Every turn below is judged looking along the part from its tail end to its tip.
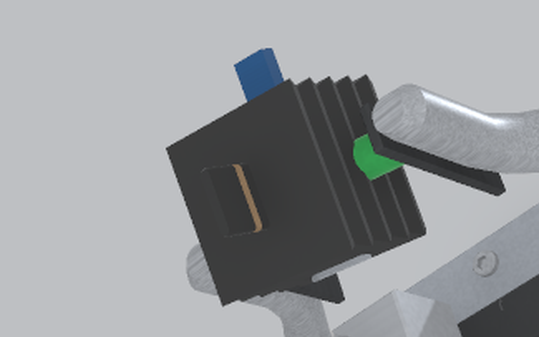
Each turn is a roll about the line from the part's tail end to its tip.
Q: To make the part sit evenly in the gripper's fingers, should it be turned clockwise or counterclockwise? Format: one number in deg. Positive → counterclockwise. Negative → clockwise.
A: -11
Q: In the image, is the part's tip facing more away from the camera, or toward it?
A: Toward
